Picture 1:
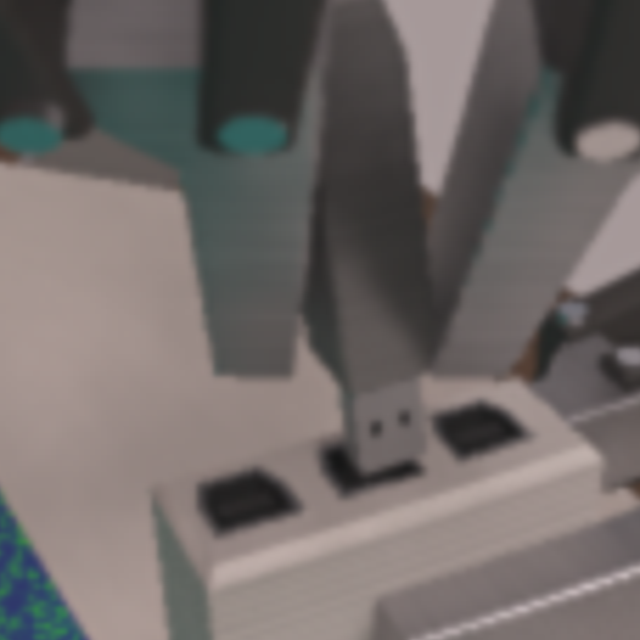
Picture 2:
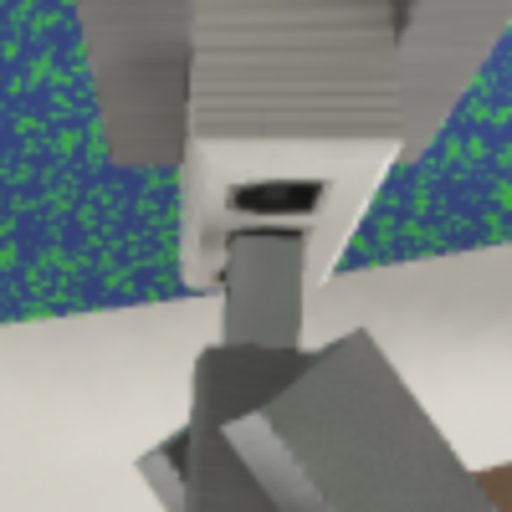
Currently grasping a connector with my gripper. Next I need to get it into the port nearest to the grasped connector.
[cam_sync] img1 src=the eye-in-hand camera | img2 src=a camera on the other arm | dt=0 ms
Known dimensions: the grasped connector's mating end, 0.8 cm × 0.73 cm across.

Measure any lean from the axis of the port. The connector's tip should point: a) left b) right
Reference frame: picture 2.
a

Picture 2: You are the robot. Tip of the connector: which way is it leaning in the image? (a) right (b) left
a

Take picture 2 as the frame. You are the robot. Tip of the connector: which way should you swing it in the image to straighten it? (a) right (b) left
b

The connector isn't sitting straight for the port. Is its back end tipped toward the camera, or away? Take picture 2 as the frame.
Away

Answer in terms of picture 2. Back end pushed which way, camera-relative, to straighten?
Toward the camera.

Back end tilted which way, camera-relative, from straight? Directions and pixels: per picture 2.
Away from the camera.

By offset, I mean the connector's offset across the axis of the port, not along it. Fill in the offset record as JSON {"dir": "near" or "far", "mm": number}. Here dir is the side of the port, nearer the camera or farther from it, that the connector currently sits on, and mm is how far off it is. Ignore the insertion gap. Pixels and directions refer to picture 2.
{"dir": "near", "mm": 2.2}

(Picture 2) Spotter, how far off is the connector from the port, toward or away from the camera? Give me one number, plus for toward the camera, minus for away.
+2.2 mm

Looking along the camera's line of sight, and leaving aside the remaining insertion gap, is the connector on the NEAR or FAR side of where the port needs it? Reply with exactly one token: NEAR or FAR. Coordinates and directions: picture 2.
NEAR
